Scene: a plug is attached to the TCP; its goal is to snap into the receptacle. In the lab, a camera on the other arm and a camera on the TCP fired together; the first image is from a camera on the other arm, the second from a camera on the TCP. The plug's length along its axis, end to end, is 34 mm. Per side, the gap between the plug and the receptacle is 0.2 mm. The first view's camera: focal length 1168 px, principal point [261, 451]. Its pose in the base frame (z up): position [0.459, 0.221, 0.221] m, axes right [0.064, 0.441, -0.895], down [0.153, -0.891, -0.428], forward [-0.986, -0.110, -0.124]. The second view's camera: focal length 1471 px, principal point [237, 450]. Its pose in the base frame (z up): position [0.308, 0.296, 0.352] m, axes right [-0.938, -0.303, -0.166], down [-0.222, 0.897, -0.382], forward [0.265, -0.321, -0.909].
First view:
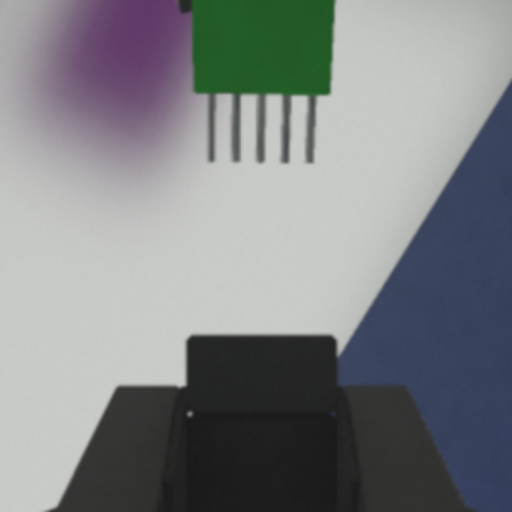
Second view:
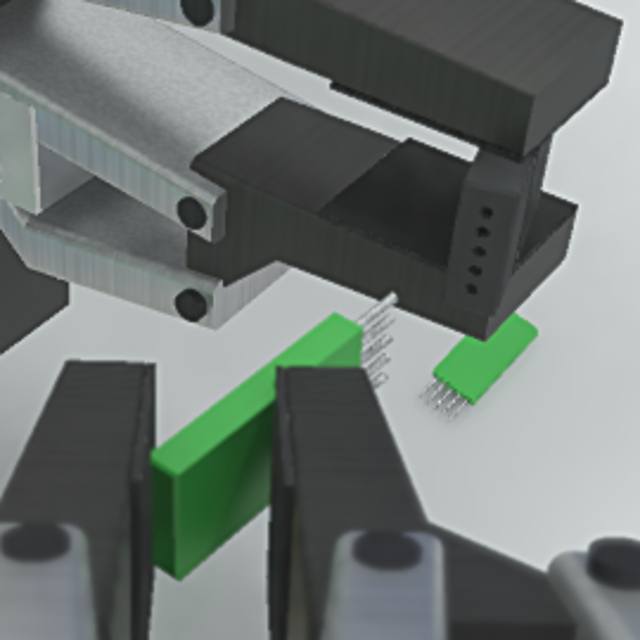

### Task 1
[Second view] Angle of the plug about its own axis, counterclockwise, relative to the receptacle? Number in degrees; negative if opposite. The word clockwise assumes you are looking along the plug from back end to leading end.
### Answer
1
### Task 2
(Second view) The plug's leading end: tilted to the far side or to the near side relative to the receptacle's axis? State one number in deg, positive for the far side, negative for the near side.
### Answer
-5
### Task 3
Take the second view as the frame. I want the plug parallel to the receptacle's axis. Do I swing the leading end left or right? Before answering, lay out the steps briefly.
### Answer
Leading end at [388, 337]
30 mm back along its center line: [190, 499]
If it were straight, that would be at [293, 541]
The difference has a component of 113.3 px left
At about 11.42 px/mm, that's 113.3 / 11.42 = 9.9 mm
Its back end leans asin(9.9 / 30) = 19° that way, so its leading end points right
=> Left
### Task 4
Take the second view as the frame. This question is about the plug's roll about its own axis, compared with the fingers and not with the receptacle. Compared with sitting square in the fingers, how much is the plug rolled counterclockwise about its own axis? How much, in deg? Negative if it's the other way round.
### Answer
1
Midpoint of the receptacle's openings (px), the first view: [261, 335]
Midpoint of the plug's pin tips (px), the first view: [260, 162]
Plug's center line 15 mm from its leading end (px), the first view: [263, 8]
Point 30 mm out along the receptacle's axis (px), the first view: [261, 51]
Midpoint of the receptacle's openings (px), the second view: [478, 252]
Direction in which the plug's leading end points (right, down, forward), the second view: [0.65, -0.52, 0.56]
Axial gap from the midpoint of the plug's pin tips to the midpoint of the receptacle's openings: 18.1 mm
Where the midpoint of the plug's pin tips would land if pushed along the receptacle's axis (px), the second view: [434, 240]
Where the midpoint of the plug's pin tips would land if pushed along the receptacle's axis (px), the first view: [260, 338]
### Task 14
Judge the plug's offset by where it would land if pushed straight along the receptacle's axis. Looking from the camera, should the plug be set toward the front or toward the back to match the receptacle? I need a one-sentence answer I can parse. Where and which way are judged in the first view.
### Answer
It should be set toward the back.
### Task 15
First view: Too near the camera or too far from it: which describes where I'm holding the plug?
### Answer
Too near the camera.
